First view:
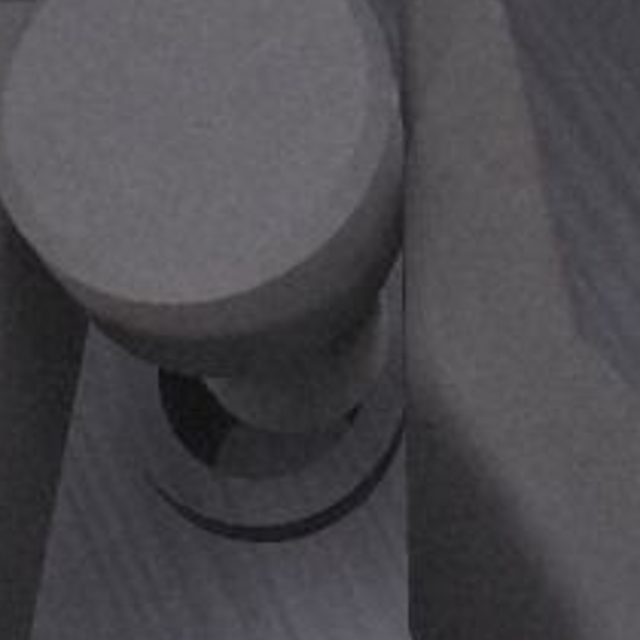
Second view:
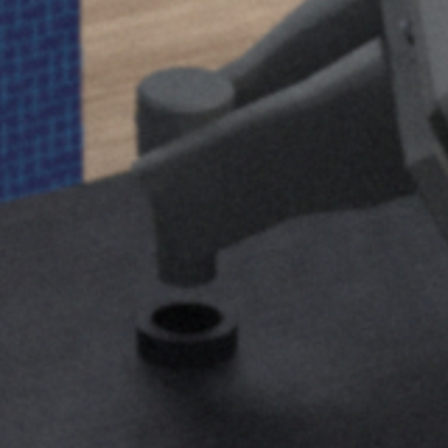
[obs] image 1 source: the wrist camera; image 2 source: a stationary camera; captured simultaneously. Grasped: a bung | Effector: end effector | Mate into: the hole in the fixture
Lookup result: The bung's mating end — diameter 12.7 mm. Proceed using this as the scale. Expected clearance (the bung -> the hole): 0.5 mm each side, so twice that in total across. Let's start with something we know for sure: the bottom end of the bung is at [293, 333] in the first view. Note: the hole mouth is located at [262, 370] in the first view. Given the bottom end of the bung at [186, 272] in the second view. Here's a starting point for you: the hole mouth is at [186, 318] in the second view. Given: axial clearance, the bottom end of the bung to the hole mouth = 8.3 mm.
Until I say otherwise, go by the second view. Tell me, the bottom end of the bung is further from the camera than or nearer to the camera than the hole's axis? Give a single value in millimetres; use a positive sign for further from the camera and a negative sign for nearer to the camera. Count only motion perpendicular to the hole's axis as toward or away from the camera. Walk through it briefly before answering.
The second view: tip at [186, 272], hole at [186, 318]
The first view: tip at [293, 333], hole at [262, 370]
Let g be the gap along the axis, d the offset away from the second view's camera, and s the offset to the right in the second view
s ≈ -0.1 mm
In the second view it looks 8.5 mm out along the axis: 0.9 g + 0.45 d = 8.5
In the first view it looks 2.4 mm across the axis (right is positive): 0.96 d - 0.28 s = 2.4
Solving: g = 8.2 mm, d = 2.5 mm
Answer: 2.5

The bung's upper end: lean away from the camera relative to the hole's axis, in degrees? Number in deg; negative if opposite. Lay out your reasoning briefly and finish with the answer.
If it were straight, the bung would be seen about 64° from end-on
It's seen about 61° from end-on
Its upper end leans 64 - 61 = 3° nearer to the camera, so its tip points further from the camera
Answer: -3
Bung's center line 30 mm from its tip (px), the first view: [217, 161]
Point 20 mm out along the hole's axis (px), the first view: [238, 280]
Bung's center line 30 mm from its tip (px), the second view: [184, 128]
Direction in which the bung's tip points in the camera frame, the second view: [-0.01, 0.90, 0.44]
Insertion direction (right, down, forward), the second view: [-0.02, 0.93, 0.38]
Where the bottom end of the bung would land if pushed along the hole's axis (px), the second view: [186, 312]
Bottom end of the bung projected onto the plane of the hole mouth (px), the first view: [299, 367]

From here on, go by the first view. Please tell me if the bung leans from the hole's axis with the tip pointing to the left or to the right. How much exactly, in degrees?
Right, 4°

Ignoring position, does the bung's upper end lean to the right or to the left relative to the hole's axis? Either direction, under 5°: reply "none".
none
